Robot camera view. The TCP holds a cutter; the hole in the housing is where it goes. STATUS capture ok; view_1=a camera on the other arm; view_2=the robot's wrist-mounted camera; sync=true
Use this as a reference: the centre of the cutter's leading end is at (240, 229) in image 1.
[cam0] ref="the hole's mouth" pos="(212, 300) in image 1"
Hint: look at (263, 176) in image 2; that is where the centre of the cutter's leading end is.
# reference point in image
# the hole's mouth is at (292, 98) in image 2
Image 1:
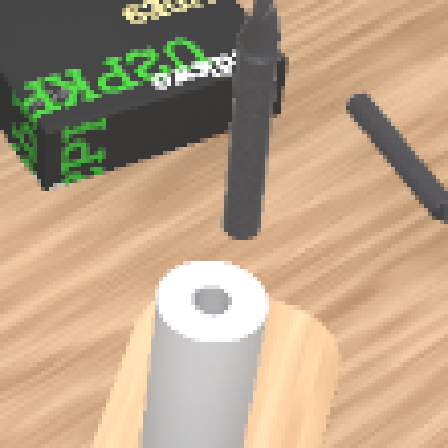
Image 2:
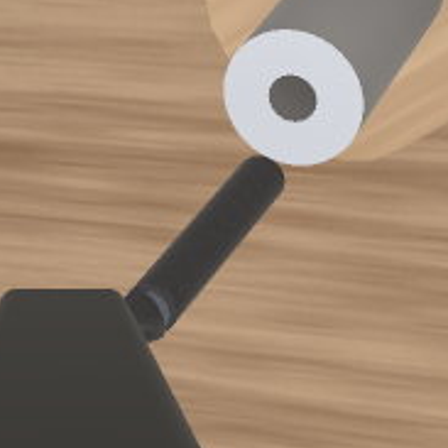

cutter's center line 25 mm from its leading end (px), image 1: (258, 42)
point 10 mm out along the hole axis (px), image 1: (220, 235)
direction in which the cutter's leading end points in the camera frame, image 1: [-0.06, 0.71, 0.70]
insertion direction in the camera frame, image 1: [-0.10, 0.71, 0.70]
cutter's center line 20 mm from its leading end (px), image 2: (171, 284)
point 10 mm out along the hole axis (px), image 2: (255, 147)
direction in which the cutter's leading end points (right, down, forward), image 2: [0.40, -0.49, 0.77]
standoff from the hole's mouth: 11.6 mm
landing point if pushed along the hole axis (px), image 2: (305, 117)
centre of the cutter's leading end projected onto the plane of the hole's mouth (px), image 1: (229, 304)

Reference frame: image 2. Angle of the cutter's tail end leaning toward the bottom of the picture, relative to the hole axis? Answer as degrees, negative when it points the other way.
-1

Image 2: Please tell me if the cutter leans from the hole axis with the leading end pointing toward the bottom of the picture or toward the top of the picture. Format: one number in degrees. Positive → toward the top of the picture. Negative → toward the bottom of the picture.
-1

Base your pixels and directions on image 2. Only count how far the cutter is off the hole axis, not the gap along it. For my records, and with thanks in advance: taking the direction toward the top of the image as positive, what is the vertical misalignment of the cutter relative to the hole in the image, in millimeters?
-1.5 mm

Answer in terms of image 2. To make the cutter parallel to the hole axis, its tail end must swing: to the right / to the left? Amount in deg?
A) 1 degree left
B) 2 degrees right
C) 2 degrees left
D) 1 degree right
B

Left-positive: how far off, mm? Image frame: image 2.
-1.3 mm
